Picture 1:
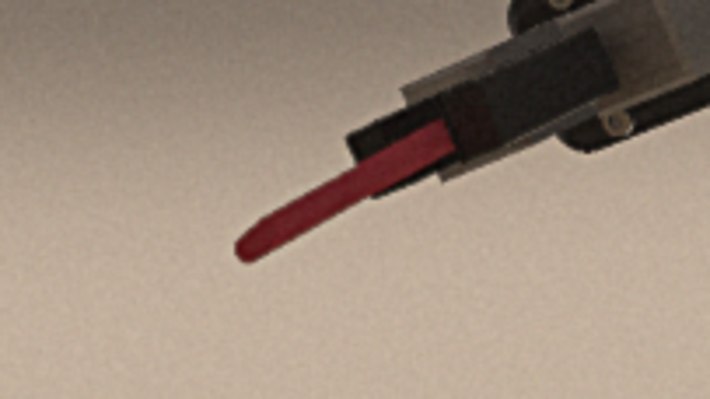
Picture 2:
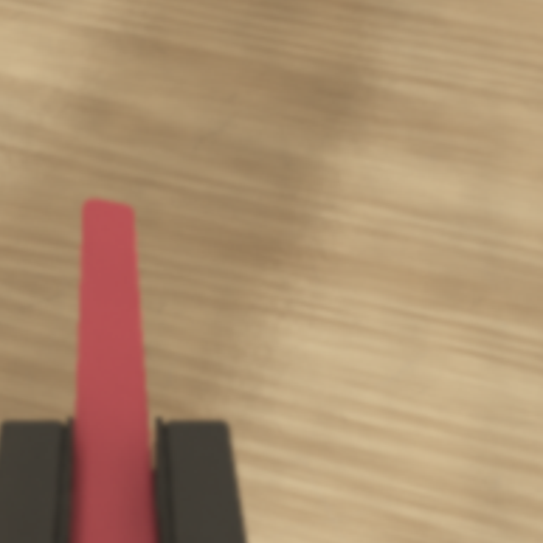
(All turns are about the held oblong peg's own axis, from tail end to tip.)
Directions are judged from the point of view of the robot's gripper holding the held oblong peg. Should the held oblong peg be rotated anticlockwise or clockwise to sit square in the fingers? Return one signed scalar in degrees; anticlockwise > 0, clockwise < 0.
15

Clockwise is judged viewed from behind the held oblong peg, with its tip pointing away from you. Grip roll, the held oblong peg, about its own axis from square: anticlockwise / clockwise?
Clockwise

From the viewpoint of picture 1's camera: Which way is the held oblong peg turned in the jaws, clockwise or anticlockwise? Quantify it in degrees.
15° anticlockwise

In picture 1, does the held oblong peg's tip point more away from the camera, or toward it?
Toward
